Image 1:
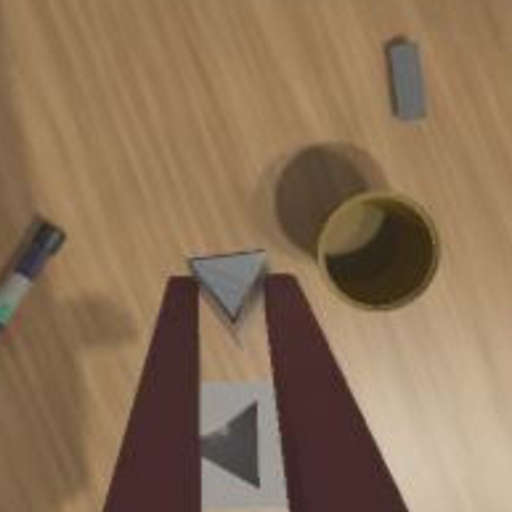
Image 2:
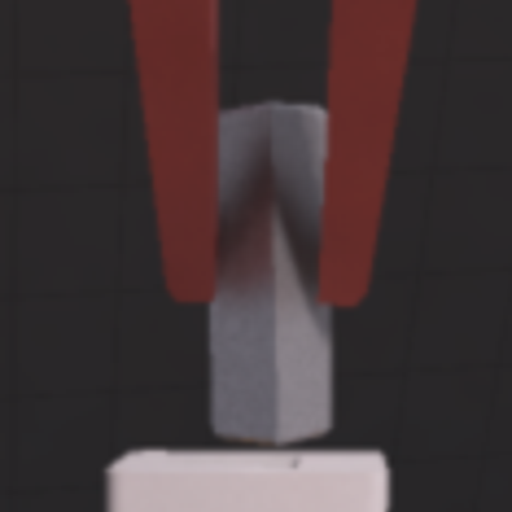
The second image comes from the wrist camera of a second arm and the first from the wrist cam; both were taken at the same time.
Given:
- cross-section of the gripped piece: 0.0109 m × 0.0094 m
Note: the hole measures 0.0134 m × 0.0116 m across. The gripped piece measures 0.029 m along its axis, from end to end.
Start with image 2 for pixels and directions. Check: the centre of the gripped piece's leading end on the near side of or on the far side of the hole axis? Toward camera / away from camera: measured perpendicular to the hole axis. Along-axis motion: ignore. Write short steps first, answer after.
Tip at [274, 439], hole at [250, 461]
Gap along the axis ≈ 0.3 mm
Pushed straight in, it lands at [274, 442]
Its miss has a component of 18.5 px to the far side
Scale that way ≈ 0.92 px/mm
Offset = 18.5 / 0.92 = 20.1 mm
=> Far side
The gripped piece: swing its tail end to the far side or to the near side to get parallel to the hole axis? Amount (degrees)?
Far side, 2°
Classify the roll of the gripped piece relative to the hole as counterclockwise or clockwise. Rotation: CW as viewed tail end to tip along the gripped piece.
Clockwise
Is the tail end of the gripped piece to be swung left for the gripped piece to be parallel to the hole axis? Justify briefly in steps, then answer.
Tip at [274, 439]
20 mm back along its center line: [269, 211]
If it were straight, that would be at [278, 211]
The difference has a component of 9.3 px left
At about 11.41 px/mm, that's 9.3 / 11.41 = 0.8 mm
Its tail end leans asin(0.8 / 20) = 2° that way, so its tip points right
=> No
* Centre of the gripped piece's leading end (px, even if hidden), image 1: [238, 312]
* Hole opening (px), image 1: [232, 444]
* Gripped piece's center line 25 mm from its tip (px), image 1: [230, 282]
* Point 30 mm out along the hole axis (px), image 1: [230, 426]
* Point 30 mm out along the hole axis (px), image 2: [256, 65]
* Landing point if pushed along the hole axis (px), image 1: [238, 312]
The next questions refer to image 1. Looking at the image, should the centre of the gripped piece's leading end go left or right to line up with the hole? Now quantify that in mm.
Left, 1.3 mm
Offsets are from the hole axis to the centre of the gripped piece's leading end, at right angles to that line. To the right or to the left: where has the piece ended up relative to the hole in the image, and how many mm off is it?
To the right, 1.3 mm
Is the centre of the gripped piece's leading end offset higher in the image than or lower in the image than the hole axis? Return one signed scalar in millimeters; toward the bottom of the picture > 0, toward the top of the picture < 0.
-20.3
